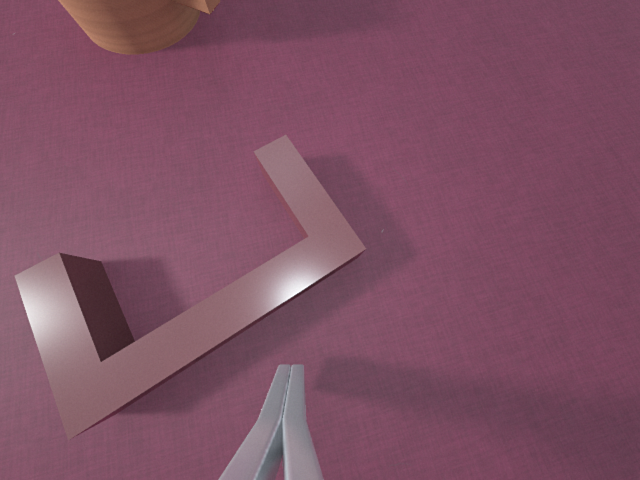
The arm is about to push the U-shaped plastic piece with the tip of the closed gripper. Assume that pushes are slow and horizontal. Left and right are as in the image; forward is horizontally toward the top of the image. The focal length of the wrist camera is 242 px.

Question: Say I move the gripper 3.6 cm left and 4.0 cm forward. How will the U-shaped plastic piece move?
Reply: It slides along with almost no turn.
